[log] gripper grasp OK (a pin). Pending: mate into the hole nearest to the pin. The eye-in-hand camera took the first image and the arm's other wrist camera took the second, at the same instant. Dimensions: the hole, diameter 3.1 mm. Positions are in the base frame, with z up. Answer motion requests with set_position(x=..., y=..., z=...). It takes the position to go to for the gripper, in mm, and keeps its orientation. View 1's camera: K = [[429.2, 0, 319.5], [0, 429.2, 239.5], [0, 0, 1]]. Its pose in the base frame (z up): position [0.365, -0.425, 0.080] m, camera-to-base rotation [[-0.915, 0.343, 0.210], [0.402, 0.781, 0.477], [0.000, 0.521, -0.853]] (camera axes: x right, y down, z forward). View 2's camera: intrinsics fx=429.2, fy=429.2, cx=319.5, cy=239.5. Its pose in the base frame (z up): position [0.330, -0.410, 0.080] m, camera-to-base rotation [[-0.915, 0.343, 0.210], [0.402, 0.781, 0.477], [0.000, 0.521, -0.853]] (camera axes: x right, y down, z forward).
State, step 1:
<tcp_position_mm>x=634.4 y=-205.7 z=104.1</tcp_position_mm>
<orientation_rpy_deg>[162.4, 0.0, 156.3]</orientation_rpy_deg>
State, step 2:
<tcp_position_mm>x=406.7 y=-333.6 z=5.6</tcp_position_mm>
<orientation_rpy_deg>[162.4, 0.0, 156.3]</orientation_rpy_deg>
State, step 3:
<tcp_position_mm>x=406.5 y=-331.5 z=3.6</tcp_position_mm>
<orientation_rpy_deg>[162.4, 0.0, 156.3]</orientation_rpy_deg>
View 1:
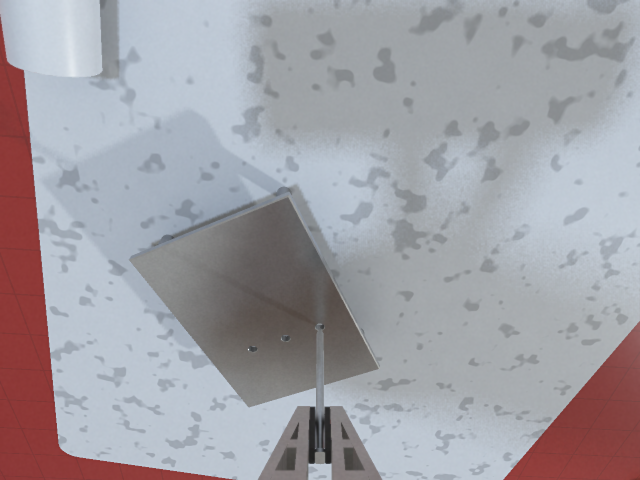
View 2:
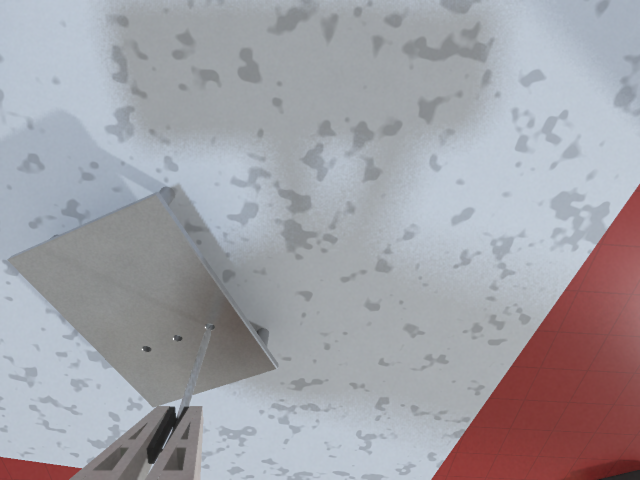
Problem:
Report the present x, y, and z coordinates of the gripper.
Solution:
x=406.5 y=-331.5 z=3.6

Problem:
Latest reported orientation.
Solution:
[162.4, 0.0, 156.3]

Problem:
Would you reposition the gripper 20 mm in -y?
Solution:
set_position(x=406.5, y=-351.5, z=3.6)
